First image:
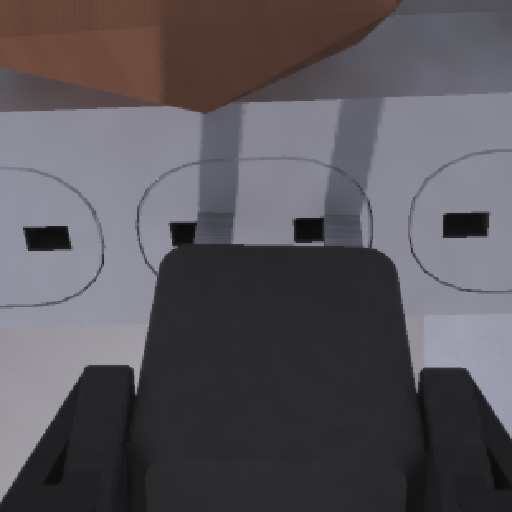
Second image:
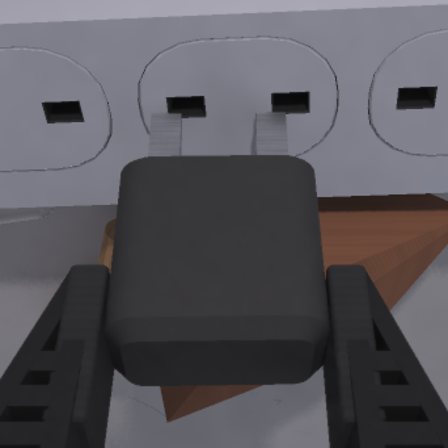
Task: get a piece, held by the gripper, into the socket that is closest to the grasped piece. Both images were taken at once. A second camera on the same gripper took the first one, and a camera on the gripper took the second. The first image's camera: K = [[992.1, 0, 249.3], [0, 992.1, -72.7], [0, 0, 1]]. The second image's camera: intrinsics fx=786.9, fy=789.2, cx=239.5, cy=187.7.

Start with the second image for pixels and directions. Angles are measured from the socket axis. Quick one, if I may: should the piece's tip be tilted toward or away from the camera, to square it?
Away
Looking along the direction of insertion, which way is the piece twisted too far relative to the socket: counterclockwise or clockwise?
clockwise
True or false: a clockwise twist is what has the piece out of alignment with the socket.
True
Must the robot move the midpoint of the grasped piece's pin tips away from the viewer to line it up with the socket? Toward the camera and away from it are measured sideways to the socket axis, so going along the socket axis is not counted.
No
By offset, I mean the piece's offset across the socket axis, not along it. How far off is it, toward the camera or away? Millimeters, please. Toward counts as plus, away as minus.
-3.1 mm
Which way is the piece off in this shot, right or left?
It's off to the left.
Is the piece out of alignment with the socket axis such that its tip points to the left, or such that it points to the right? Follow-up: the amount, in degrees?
Left, 1 degree
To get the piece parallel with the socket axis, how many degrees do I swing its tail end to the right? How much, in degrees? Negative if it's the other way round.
-1
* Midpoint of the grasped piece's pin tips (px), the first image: [278, 221]
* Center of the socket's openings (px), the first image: [254, 232]
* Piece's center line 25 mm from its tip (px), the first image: [277, 324]
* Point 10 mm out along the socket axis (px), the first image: [254, 275]
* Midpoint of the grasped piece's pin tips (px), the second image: [218, 118]
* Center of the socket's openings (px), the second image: [238, 105]
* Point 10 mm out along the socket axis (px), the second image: [238, 136]
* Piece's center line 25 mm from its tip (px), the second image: [218, 212]
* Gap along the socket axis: 0.5 mm
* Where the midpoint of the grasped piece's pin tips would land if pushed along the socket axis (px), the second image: [218, 116]
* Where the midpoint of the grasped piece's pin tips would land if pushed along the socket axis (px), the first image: [278, 219]
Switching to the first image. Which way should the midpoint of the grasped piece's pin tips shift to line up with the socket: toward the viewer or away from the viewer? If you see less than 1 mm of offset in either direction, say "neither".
Away
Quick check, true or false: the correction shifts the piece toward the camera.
False
